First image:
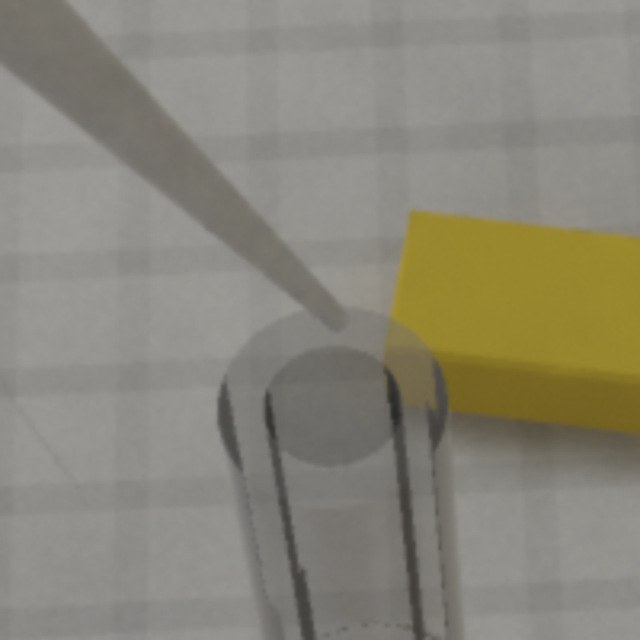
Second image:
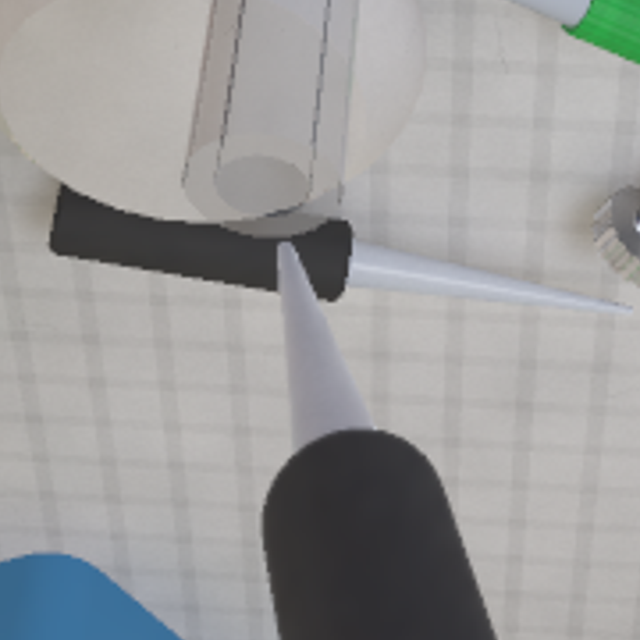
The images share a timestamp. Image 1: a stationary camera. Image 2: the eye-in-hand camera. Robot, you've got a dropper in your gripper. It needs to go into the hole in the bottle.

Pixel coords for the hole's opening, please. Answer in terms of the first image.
[332, 405]
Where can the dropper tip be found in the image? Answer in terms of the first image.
[341, 322]
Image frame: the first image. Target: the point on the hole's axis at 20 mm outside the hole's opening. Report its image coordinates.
[310, 238]
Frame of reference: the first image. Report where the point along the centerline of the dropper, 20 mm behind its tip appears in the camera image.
[137, 130]
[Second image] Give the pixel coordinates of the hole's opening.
[262, 186]
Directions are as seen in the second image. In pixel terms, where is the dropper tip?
[285, 249]
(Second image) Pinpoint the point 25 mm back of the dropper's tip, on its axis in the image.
[317, 374]
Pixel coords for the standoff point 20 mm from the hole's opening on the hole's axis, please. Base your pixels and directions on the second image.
[236, 388]
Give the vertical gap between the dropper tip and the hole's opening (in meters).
0.0058 m
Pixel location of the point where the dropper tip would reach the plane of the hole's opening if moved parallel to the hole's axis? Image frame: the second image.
[291, 194]
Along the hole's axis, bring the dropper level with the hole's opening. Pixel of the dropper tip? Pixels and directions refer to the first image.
[347, 369]
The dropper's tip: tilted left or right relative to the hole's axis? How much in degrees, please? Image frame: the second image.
Left, 7.8°
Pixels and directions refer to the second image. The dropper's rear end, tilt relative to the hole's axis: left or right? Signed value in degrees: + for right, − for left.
+7.8
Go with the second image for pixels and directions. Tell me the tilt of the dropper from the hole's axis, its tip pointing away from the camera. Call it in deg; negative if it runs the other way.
+33.8
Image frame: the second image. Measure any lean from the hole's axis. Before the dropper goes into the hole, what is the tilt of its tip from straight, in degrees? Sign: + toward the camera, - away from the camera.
-33.8°
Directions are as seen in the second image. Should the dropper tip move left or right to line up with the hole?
Left
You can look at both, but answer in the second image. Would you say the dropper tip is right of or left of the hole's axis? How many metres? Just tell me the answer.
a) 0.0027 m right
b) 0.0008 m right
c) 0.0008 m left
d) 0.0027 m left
a
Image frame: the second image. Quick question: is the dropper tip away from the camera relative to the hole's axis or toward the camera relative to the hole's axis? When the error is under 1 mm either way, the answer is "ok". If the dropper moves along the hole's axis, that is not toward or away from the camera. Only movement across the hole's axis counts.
ok
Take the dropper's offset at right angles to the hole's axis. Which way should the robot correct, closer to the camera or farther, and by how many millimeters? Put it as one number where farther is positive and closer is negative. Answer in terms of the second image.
-0.7 mm
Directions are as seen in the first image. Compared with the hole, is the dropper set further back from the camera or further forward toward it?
Further back
